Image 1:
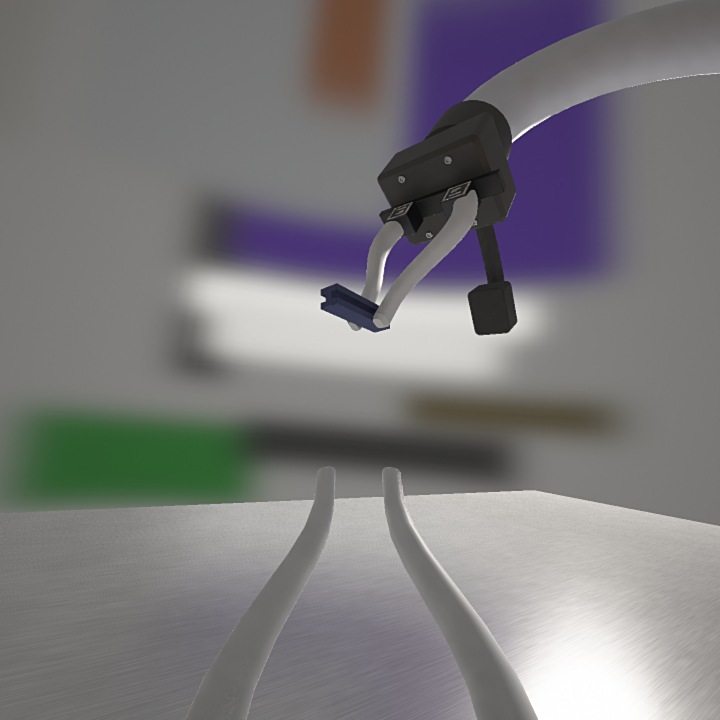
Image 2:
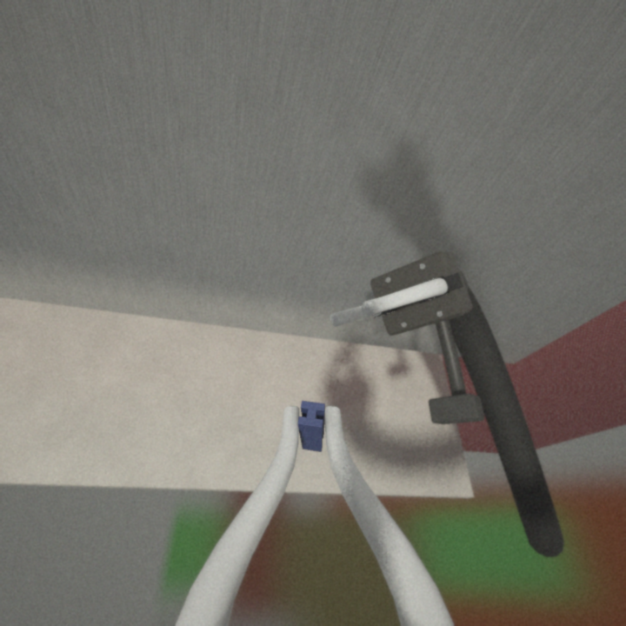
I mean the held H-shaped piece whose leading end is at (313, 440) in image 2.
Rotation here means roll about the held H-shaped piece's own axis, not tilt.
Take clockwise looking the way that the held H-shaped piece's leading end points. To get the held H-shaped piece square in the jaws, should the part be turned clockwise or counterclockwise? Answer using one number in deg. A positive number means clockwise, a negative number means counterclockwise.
-9
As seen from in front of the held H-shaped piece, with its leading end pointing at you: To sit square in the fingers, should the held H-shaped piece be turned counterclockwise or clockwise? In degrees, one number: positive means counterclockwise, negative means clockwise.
-9
